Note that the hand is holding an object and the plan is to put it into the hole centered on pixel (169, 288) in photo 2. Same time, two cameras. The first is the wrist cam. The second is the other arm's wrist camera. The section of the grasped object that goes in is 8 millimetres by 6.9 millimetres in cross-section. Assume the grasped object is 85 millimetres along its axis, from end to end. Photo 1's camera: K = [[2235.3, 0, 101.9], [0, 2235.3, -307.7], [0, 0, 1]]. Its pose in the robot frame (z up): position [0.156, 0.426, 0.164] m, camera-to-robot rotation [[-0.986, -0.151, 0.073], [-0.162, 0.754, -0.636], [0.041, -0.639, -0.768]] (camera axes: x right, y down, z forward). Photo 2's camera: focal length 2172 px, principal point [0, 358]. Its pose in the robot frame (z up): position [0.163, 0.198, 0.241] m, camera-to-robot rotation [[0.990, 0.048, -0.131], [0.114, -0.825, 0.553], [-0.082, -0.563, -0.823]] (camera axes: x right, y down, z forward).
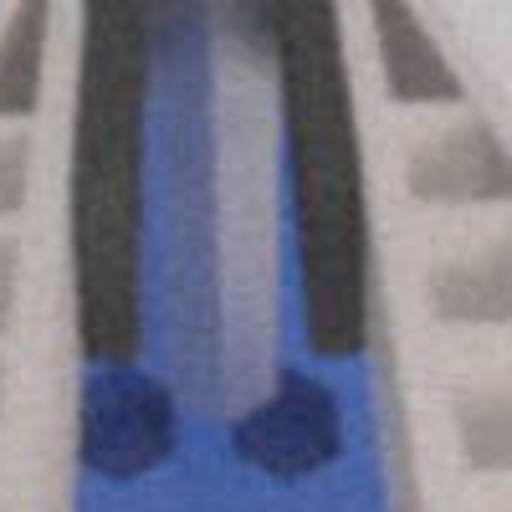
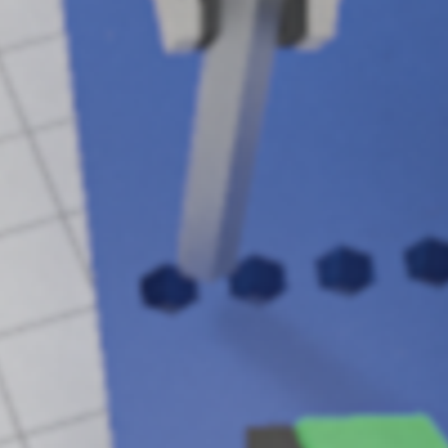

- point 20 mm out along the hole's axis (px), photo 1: [317, 298]
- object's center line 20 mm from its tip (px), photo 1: [218, 236]
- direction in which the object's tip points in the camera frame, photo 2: [-0.02, 0.57, 0.82]
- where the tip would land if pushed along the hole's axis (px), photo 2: [206, 291]
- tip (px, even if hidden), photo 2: [206, 261]
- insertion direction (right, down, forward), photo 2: [0.08, 0.56, 0.82]
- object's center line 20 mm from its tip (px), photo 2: [222, 159]
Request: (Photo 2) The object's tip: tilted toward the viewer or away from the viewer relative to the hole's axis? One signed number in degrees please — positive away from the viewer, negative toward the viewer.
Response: -1
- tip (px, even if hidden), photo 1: [223, 370]
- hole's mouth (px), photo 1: [284, 422]
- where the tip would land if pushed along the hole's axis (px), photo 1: [215, 408]
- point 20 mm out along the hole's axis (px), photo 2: [166, 192]
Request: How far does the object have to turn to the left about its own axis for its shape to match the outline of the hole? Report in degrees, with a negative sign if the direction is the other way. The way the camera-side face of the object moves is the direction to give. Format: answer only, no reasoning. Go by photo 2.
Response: -1
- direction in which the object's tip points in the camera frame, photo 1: [0.06, 0.64, 0.77]
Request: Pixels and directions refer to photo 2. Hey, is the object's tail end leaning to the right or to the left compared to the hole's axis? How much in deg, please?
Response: 6 degrees right
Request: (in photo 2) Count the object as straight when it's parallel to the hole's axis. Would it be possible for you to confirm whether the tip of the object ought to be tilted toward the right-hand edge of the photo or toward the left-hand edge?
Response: It ought to be tilted toward the right-hand edge.
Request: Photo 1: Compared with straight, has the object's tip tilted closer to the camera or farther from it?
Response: Farther from the camera.
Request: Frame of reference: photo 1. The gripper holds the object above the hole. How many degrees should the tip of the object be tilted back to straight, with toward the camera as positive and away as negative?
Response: +2°
